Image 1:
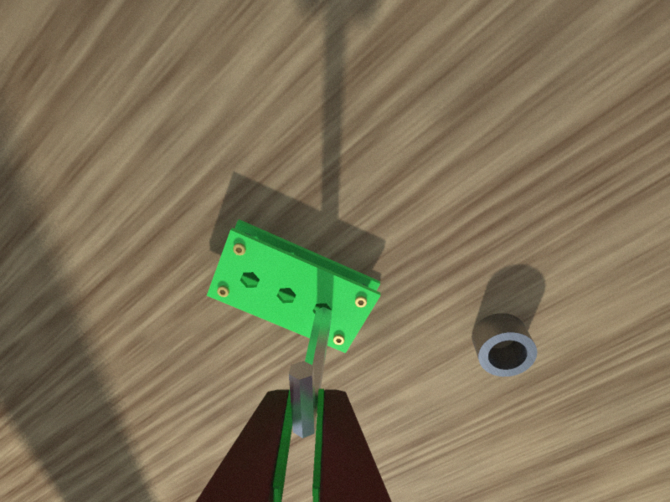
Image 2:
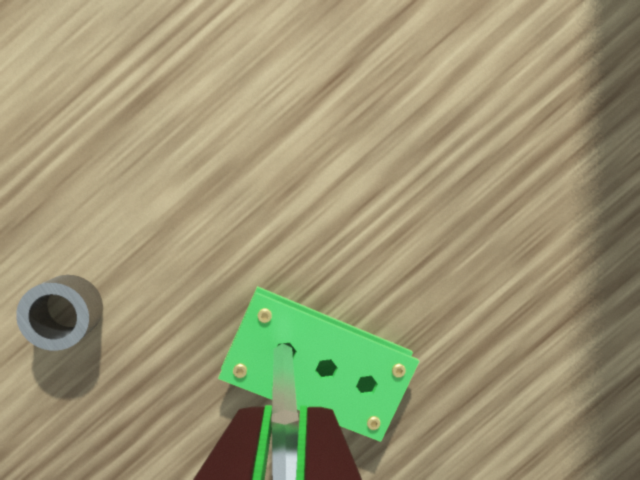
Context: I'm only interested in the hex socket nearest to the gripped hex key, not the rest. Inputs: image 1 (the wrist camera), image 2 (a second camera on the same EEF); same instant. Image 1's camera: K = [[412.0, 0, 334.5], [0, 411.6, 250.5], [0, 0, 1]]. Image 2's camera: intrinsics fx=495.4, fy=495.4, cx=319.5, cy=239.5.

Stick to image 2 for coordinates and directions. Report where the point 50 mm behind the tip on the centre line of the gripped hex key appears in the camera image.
[285, 430]

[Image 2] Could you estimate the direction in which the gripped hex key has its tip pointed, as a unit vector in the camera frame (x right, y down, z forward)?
[-0.08, -0.13, 0.99]

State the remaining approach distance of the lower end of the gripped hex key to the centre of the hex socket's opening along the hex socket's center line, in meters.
0.0013 m

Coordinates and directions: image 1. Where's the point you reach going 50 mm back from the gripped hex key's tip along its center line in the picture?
[304, 417]

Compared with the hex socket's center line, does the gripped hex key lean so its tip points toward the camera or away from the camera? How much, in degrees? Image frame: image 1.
0 degrees

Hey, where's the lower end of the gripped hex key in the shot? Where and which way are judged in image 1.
[323, 313]

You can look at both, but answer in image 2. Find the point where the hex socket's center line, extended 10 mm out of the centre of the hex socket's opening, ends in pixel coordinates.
[285, 364]

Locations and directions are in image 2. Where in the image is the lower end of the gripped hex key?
[282, 353]

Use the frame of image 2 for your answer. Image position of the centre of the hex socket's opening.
[285, 352]

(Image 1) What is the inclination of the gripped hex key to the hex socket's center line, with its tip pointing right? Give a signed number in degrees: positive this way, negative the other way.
0

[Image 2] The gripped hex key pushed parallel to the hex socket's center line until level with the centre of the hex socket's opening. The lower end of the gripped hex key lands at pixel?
[282, 351]

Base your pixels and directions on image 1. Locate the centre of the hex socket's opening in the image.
[322, 310]

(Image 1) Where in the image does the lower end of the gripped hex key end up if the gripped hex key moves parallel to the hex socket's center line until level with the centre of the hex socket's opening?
[324, 311]

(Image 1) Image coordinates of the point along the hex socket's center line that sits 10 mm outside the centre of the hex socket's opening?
[319, 326]

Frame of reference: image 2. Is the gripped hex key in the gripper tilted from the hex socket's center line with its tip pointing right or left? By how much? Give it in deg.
0 degrees
